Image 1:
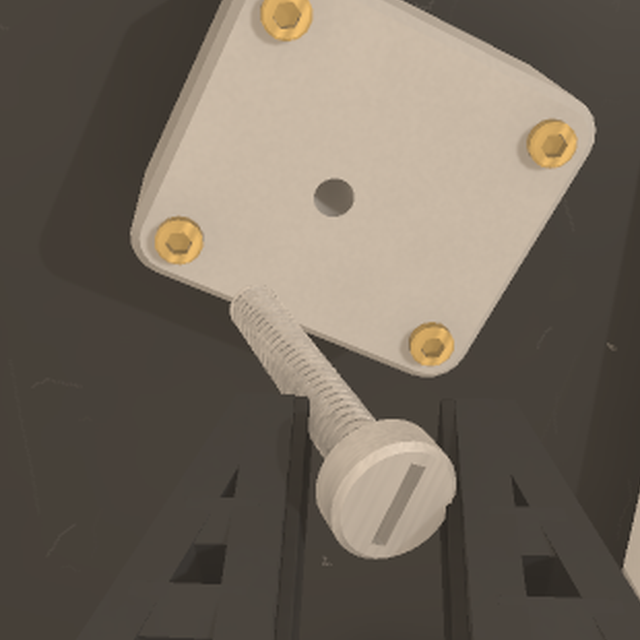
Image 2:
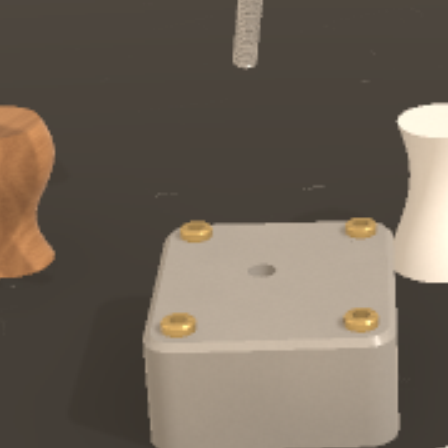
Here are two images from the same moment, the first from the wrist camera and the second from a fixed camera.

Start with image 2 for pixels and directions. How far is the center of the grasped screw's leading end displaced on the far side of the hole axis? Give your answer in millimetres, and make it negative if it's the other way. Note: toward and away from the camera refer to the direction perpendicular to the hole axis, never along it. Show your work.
Image 2: leading end at (244, 62), hole at (261, 270)
Image 1: leading end at (252, 305), hole at (334, 197)
Let g be the gap along the axis, d the offset away from image 2's camera, and s the offset to the right in image 2
s ≈ -1.0 mm
In image 2 it looks 34.0 mm out along the axis: 0.89 g + 0.45 d = 34.0
In image 1 it looks -8.8 mm across the axis (right is positive): -0.78 d + 0.63 s = -8.8
Solving: g = 32.9 mm, d = 10.5 mm
Answer: 10.5

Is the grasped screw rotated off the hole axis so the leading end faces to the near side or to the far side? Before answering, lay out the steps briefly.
If it were straight, the grasped screw would be seen about 70° from end-on
It's seen about 56° from end-on
Its rear end leans 70 - 56 = 14° to the near side, so its leading end points to the far side
Answer: far side

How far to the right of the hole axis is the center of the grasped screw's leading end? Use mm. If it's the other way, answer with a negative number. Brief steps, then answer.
Leading end at (244, 62), hole at (261, 270)
Gap along the axis ≈ 32.7 mm
Pushed straight in, it lands at (254, 243)
Its miss has a component of 6.0 px left
Scale that way ≈ 6.04 px/mm
Offset = 6.0 / 6.04 = 1.0 mm
Answer: -1.0

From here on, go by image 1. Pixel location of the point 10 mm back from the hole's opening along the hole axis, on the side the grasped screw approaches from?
(344, 230)

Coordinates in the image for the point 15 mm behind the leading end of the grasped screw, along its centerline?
(319, 397)

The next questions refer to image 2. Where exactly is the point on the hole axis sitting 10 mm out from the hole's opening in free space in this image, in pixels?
(259, 215)

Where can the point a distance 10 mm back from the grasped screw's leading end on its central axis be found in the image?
(249, 9)

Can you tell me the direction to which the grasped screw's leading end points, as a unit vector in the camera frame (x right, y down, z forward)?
[-0.16, 0.79, 0.60]

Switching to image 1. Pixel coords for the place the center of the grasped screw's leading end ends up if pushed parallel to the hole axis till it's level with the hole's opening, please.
(245, 175)
